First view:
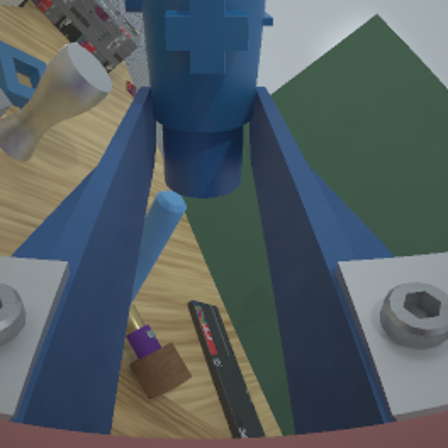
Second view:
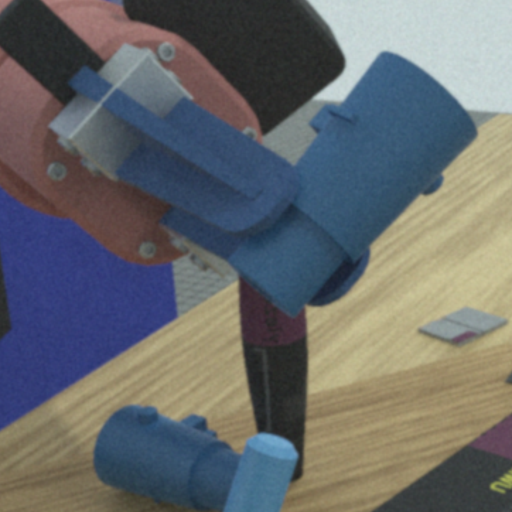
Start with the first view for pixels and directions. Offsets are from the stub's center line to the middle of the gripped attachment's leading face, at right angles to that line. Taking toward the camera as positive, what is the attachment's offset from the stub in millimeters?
25 mm

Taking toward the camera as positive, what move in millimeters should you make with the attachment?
-25 mm

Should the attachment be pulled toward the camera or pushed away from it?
pushed

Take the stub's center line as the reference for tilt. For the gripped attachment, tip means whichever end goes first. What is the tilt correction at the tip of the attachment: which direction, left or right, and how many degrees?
Left, 26°

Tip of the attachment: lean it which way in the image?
Left

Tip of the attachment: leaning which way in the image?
Right
